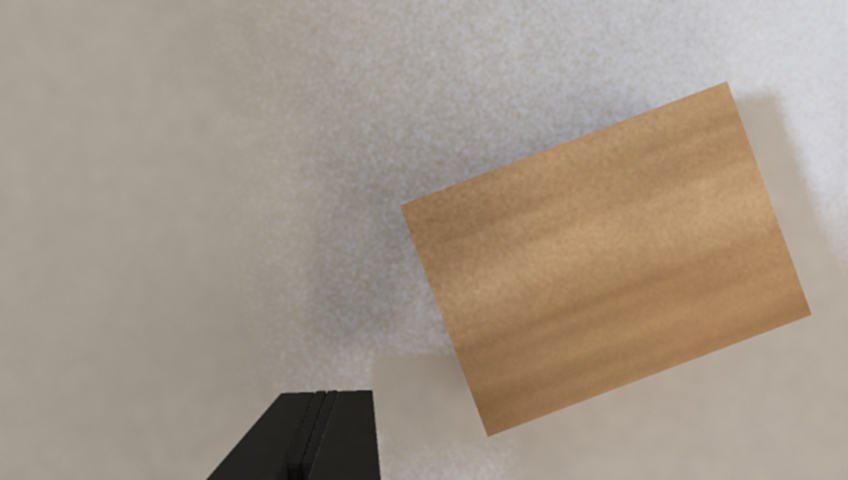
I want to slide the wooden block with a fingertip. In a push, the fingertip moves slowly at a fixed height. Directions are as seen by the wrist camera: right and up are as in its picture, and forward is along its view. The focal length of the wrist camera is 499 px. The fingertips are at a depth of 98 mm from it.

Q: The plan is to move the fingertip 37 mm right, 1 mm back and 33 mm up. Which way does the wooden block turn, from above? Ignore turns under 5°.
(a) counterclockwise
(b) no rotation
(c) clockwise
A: c
